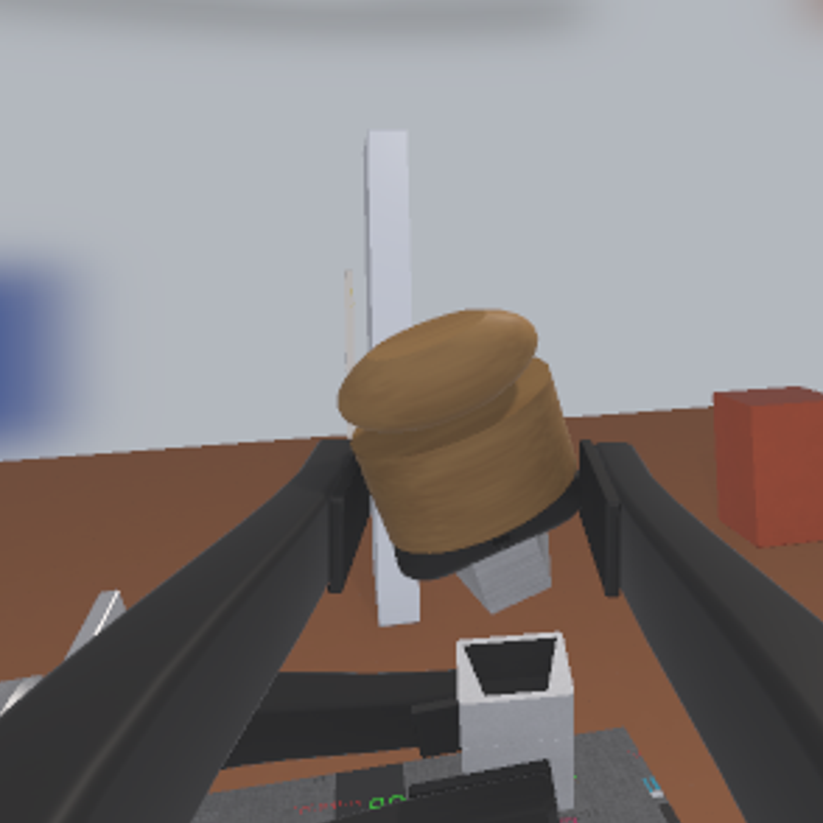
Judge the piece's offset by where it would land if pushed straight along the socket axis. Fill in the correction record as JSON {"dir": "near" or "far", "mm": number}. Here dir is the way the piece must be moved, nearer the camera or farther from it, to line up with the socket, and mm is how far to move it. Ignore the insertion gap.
{"dir": "far", "mm": 5.0}

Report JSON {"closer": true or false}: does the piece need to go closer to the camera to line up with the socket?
{"closer": false}

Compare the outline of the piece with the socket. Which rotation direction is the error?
Counterclockwise

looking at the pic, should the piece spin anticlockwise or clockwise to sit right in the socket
clockwise

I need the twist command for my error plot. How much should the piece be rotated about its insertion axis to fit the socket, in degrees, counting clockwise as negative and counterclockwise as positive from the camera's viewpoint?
-11.3°

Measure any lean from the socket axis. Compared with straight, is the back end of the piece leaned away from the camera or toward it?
Toward the camera

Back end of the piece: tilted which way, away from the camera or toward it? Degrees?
Toward the camera, 3.0°

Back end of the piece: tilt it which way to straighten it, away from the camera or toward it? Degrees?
Away from the camera, 3.0°

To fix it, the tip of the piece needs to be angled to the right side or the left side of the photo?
It needs to be angled to the left side.
